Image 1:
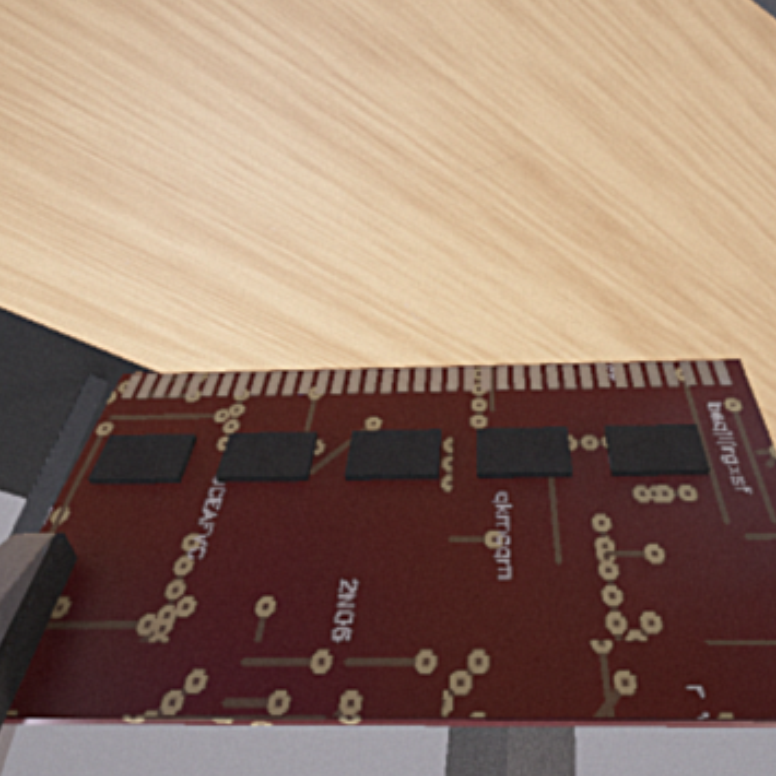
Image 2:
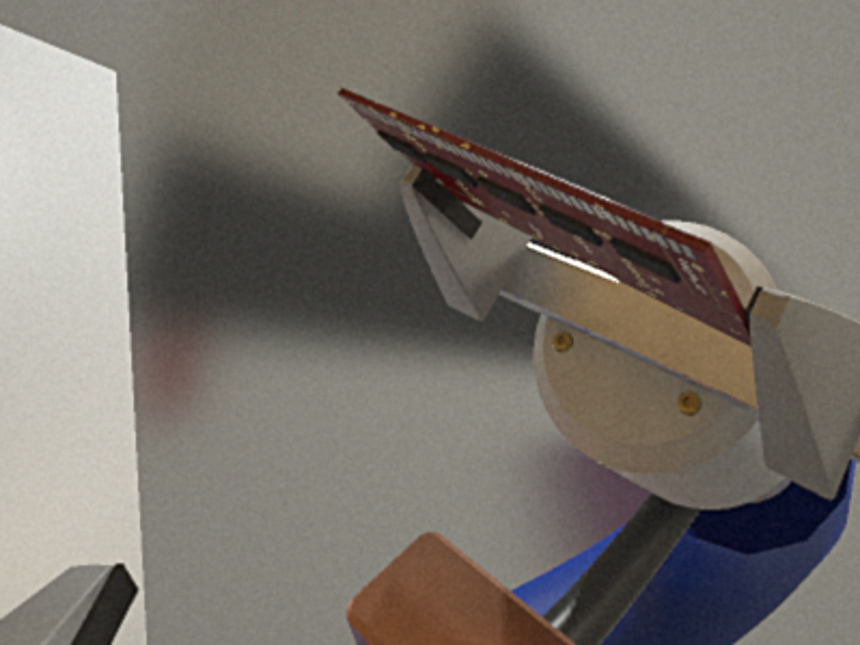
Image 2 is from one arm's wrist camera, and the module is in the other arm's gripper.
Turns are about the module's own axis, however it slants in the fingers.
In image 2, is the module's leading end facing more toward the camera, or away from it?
toward

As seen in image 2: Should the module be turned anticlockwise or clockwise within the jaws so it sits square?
anticlockwise
